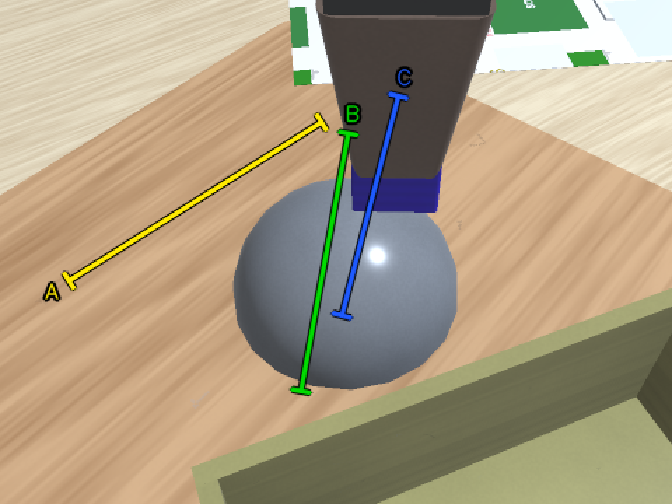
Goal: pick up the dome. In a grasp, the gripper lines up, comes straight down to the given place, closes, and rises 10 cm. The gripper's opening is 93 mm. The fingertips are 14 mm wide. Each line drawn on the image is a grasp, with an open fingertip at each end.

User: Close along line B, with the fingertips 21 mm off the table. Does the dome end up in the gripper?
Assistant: No.
